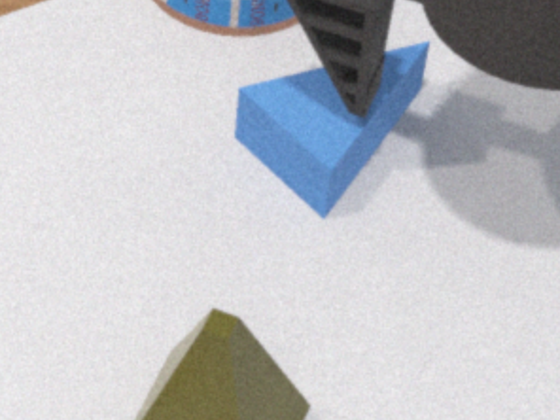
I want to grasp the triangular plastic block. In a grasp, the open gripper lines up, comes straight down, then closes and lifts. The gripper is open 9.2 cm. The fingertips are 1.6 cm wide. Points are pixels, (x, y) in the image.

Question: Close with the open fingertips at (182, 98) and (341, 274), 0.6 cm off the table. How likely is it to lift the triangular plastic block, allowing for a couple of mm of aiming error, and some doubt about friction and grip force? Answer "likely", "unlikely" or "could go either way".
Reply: could go either way
